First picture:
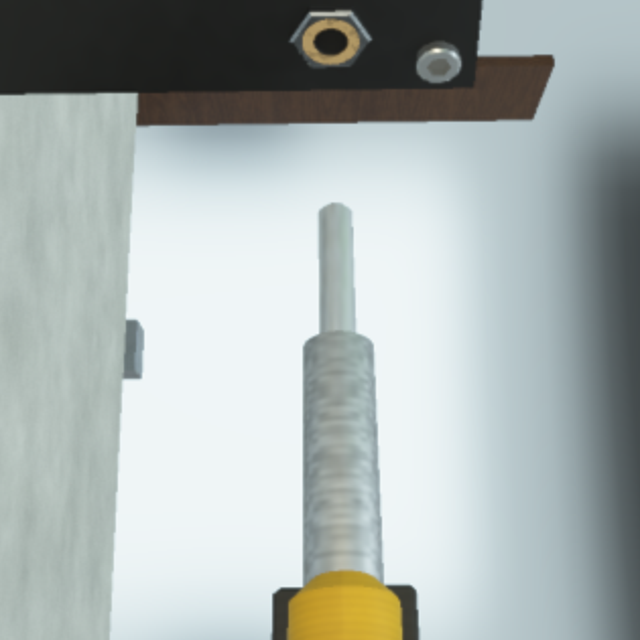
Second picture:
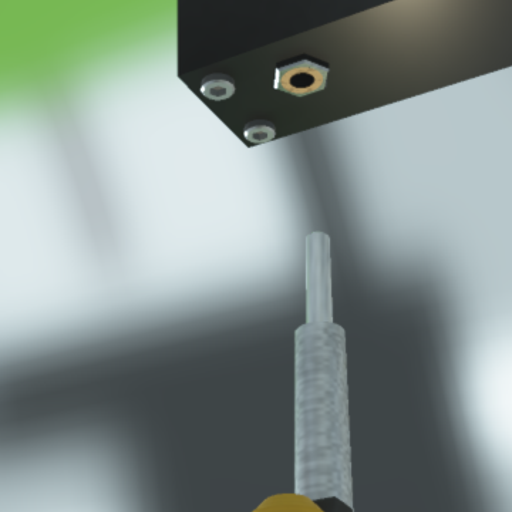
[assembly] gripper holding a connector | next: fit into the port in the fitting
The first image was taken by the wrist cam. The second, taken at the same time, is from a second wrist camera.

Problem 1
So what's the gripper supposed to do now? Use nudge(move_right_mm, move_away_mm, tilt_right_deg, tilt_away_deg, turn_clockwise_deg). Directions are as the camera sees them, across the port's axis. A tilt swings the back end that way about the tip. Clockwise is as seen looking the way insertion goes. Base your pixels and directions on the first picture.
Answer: nudge(0.1, 0.5, 0, -9, 0)
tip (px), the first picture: (335, 209)
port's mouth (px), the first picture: (330, 42)
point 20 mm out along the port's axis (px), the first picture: (333, 142)
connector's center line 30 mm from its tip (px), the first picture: (340, 455)
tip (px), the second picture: (317, 236)
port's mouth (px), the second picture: (302, 80)
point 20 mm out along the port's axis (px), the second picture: (310, 173)
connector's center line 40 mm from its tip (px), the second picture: (323, 478)
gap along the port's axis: 32 mm
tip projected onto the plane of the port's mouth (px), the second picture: (303, 81)
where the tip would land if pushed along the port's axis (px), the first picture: (330, 39)
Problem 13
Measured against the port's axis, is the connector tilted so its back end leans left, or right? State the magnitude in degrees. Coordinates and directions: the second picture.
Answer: left, 3°
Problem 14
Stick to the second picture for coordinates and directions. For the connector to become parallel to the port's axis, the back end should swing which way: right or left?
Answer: right
